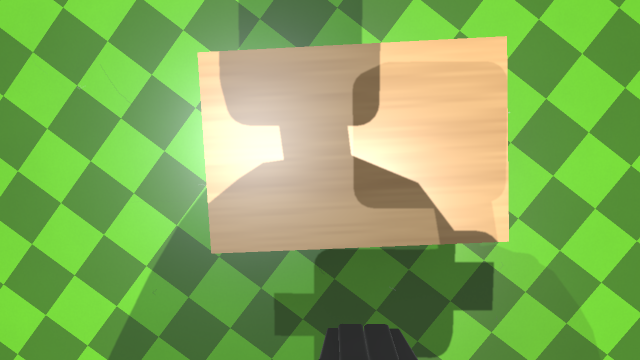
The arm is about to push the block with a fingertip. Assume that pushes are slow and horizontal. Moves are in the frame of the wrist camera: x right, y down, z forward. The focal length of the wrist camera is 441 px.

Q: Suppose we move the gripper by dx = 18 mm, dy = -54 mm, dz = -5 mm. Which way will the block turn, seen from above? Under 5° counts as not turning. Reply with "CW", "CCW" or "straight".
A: CCW

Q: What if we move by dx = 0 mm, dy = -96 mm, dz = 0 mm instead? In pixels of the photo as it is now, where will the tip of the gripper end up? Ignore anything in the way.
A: (363, 31)

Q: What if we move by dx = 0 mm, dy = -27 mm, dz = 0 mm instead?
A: (363, 263)
